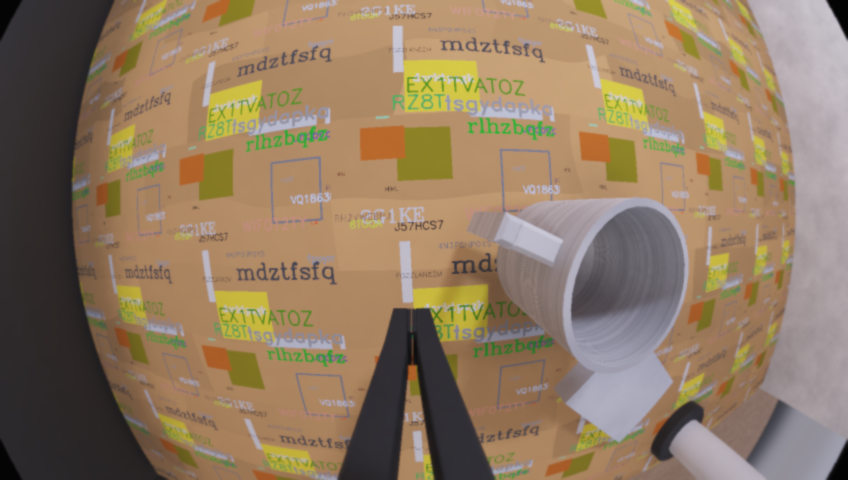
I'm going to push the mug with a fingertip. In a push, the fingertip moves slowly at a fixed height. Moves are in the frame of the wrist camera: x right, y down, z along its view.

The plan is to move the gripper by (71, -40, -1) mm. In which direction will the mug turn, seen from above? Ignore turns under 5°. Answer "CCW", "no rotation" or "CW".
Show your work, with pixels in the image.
The push goes from (411, 325) to (567, 233).
In the image, it goes mostly right.
The center of mass is at (570, 265). Projected to the push's height, it's at (595, 274).
The push's line passes above the center of mass.
Pushing right, above the center of mass, turns it clockwise.
Answer: CW

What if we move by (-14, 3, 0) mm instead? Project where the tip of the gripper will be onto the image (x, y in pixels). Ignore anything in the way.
(380, 331)

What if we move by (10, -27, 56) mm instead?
(431, 257)

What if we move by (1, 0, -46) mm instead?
(408, 371)

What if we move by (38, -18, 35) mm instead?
(482, 274)

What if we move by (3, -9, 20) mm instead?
(419, 297)

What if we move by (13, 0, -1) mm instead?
(440, 326)

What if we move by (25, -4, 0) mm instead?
(469, 316)

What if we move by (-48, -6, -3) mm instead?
(304, 309)
